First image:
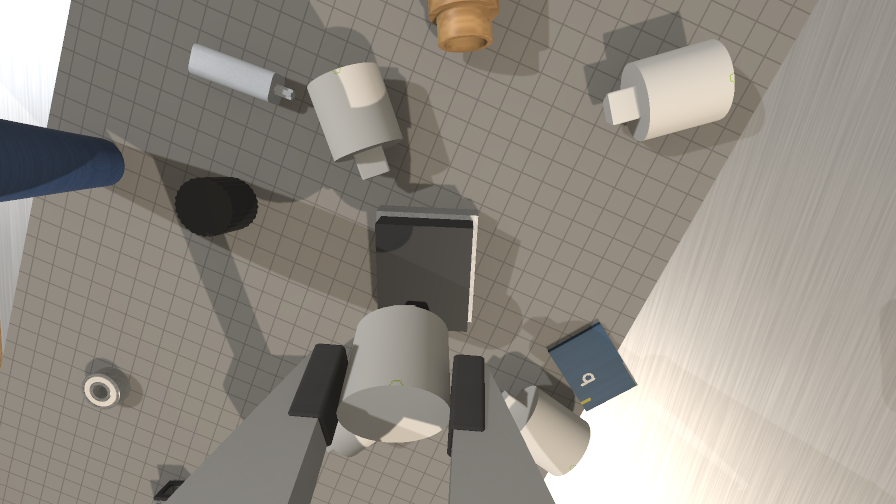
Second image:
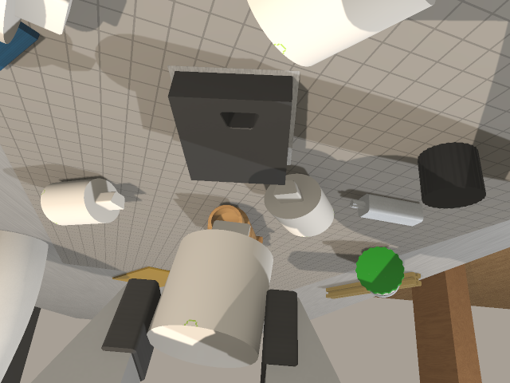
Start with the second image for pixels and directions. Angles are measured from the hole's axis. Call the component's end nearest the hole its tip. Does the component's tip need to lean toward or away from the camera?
It needs to lean toward the camera.

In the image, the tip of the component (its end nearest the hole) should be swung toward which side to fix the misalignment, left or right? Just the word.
left

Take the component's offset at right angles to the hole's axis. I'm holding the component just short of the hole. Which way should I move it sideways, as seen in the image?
Left.

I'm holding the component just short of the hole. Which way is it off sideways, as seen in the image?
Right.

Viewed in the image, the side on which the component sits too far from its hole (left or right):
Right

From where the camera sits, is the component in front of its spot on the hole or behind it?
behind
